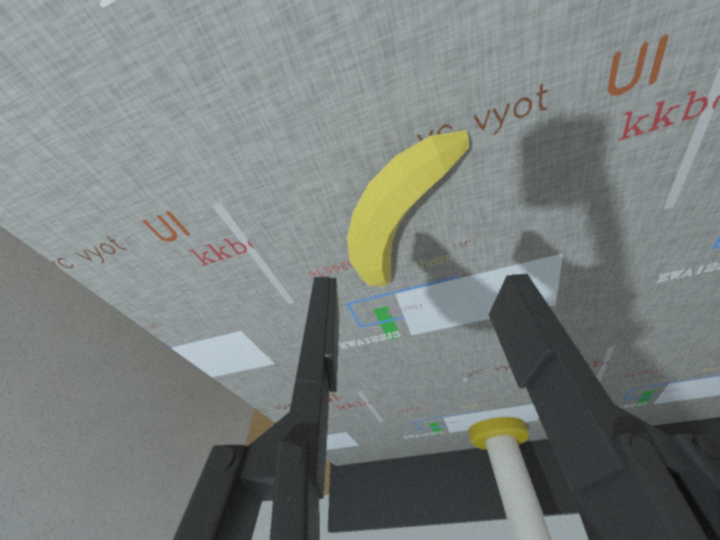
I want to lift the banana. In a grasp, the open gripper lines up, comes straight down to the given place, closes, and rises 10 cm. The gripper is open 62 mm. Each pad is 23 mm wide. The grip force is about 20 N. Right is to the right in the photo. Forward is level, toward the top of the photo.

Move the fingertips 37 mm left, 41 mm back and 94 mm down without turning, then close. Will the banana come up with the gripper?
No

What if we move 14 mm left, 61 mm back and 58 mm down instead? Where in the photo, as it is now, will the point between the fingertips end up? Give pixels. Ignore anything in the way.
[371, 293]

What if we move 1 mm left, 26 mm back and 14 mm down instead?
[404, 310]
